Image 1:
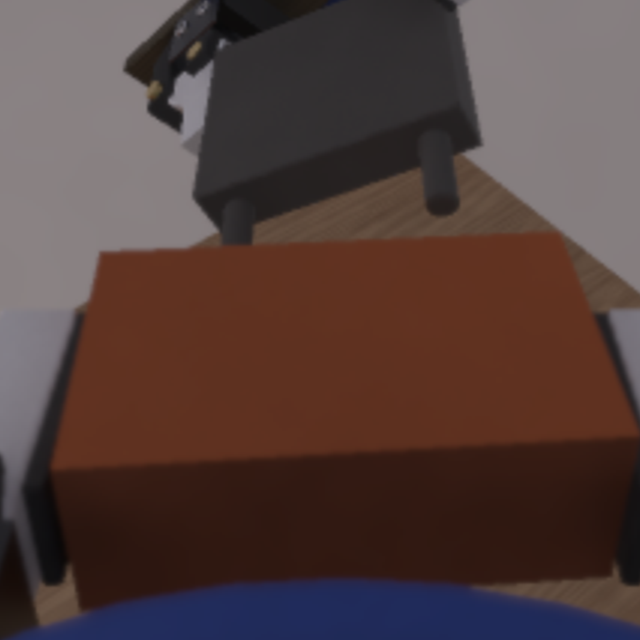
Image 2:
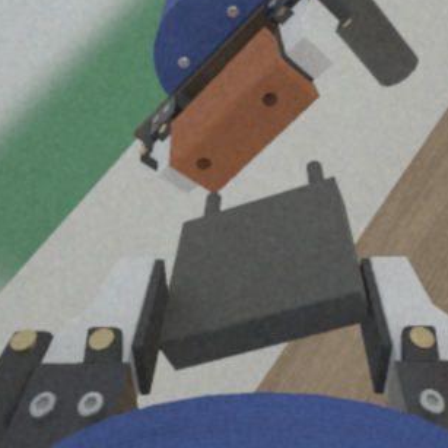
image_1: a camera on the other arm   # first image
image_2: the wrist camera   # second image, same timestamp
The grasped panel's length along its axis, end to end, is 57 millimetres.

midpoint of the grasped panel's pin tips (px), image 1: (335, 243)
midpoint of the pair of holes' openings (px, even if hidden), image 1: (343, 285)
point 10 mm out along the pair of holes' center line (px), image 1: (338, 235)
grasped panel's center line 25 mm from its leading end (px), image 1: (334, 134)
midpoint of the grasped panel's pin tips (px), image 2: (263, 181)
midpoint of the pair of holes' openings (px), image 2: (235, 132)
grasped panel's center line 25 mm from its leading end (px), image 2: (263, 233)
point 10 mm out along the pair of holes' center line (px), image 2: (238, 148)
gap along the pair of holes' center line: 20 mm
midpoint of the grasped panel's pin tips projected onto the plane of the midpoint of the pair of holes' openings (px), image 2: (256, 147)
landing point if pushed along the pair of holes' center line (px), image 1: (343, 343)
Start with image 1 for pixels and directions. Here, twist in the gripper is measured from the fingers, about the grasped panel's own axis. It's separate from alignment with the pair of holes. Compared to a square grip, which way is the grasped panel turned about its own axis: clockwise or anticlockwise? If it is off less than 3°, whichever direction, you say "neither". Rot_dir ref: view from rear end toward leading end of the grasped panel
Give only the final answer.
anticlockwise
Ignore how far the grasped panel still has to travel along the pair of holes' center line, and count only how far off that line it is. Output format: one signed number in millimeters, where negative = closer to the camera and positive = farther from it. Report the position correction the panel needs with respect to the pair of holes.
-10
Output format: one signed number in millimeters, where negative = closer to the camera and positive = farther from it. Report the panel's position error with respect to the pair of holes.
10
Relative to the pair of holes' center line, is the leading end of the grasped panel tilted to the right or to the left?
left
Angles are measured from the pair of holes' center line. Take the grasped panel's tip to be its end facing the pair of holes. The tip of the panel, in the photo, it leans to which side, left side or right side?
left
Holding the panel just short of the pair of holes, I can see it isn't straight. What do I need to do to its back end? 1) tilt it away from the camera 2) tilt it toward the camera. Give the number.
1
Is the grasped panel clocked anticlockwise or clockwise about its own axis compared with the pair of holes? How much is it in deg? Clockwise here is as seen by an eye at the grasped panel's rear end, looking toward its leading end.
clockwise, 25.6°
